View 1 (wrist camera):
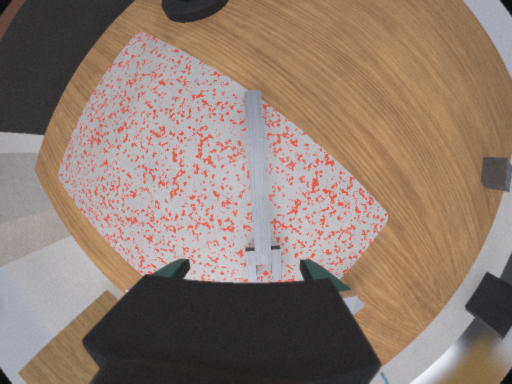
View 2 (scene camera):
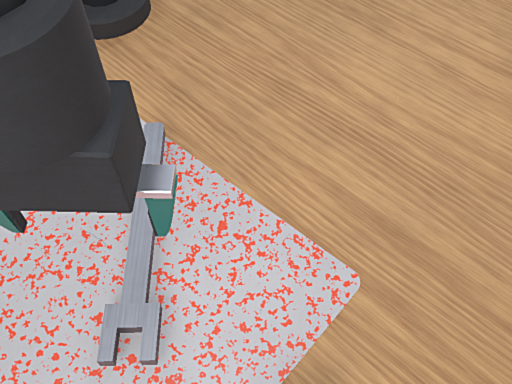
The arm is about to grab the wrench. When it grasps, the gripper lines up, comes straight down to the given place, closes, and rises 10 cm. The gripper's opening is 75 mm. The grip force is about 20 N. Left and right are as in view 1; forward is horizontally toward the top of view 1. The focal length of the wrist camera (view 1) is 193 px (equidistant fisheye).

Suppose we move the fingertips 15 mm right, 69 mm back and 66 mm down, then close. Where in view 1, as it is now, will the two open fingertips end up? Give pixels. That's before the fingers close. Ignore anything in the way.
[229, 290] and [296, 289]

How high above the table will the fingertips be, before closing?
7 mm

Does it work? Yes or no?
No
